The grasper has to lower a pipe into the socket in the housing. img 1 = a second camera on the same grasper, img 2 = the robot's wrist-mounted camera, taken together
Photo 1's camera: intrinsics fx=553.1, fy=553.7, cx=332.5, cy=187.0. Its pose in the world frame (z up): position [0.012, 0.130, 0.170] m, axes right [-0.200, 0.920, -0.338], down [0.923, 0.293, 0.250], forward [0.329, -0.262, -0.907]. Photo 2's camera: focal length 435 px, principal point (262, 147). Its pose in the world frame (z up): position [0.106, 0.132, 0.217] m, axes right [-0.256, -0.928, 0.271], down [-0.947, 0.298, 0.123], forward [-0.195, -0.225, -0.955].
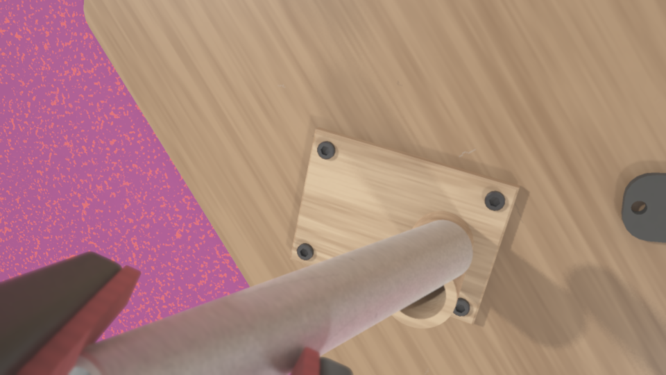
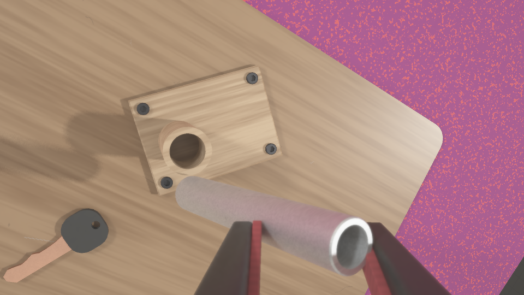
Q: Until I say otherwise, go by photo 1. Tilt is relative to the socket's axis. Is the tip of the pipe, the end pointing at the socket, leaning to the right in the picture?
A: Yes
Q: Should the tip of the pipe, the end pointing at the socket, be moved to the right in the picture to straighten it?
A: No
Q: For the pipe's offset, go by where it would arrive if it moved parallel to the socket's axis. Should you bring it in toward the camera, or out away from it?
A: Out away from it
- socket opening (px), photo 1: (417, 292)
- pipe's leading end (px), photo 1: (444, 249)
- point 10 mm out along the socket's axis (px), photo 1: (408, 310)
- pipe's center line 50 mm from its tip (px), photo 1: (306, 312)
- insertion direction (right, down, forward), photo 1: [0.34, -0.25, 0.91]
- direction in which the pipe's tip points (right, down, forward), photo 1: [0.60, -0.12, 0.79]
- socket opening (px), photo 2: (187, 151)
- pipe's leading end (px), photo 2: (191, 193)
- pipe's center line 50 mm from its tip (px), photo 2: (262, 216)
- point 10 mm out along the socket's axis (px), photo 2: (190, 154)
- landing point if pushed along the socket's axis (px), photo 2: (190, 190)
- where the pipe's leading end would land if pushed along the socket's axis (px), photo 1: (447, 241)
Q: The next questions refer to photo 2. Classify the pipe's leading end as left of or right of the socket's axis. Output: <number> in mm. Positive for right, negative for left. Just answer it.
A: 1
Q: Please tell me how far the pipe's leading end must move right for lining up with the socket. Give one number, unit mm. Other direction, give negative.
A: -1
